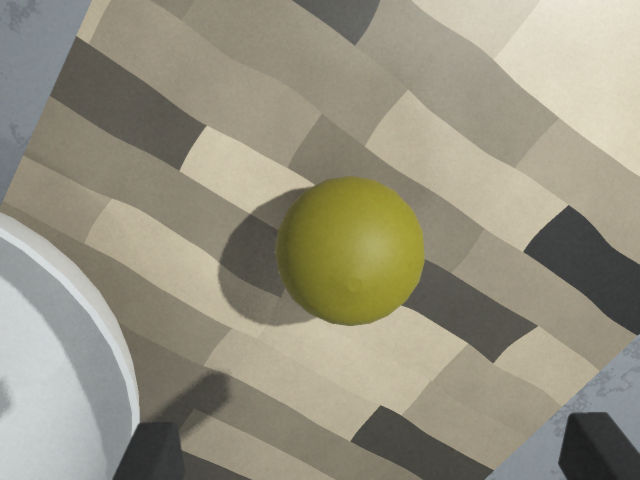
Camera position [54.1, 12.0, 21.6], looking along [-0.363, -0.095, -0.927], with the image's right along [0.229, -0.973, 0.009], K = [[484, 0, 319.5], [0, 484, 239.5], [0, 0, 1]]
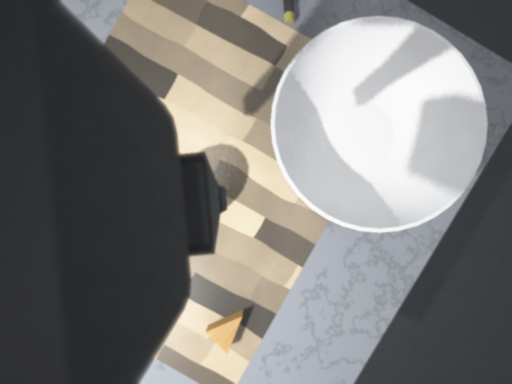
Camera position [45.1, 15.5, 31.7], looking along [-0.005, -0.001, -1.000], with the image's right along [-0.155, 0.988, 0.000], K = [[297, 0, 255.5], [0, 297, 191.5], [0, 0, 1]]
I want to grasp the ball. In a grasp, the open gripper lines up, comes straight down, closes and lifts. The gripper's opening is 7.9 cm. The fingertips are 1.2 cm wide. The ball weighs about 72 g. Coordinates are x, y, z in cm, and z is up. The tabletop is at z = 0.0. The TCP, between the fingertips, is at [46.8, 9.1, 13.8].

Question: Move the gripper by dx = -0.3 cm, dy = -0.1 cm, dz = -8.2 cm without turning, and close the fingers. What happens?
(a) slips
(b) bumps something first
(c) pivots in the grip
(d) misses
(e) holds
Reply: a
